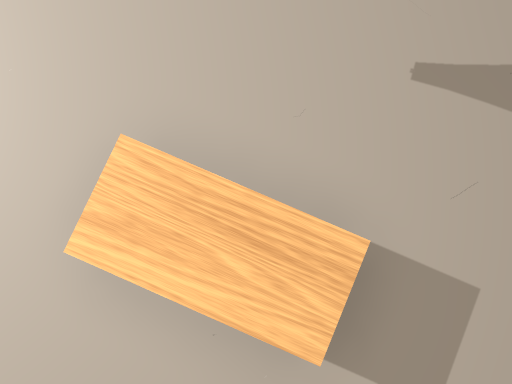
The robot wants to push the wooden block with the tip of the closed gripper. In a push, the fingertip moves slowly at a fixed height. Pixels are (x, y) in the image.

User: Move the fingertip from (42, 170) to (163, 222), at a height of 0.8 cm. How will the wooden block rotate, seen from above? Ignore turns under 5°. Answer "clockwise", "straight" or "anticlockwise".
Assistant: straight
